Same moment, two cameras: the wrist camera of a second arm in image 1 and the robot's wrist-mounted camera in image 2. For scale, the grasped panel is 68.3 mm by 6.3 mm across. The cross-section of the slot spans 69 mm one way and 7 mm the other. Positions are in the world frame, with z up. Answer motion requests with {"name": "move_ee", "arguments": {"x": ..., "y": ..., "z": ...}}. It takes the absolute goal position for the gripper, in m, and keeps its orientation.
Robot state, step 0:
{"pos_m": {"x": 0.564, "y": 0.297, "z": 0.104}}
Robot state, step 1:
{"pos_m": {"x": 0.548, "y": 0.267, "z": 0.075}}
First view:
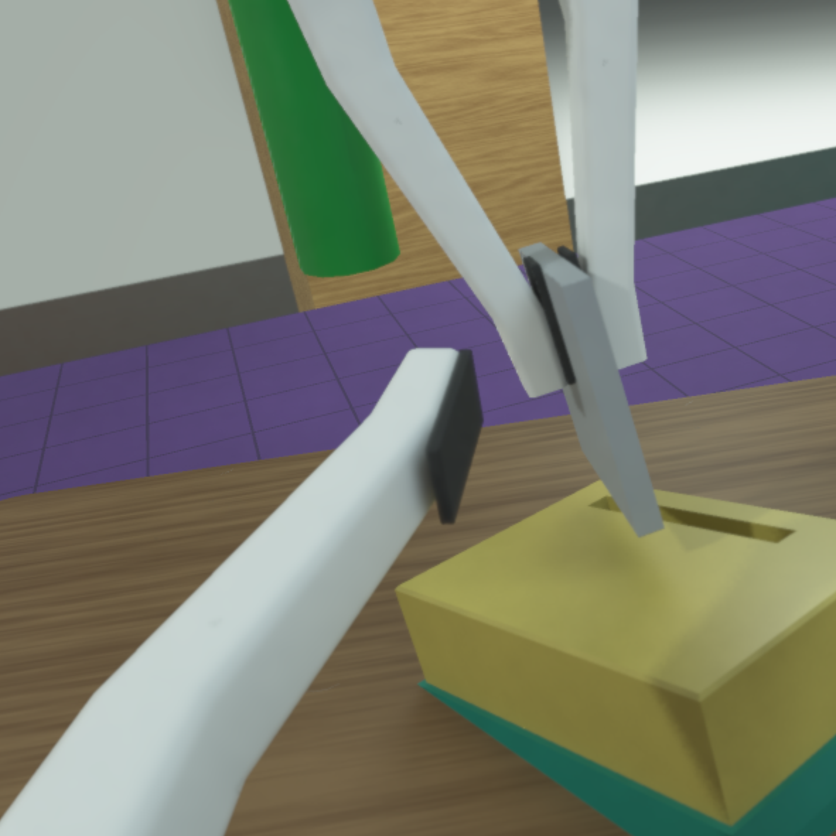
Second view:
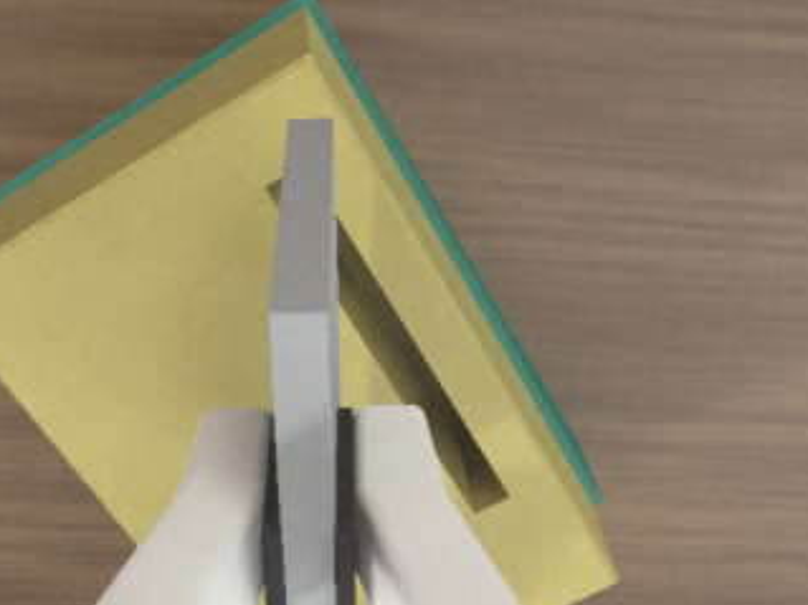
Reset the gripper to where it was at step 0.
{"name": "move_ee", "arguments": {"x": 0.564, "y": 0.297, "z": 0.104}}
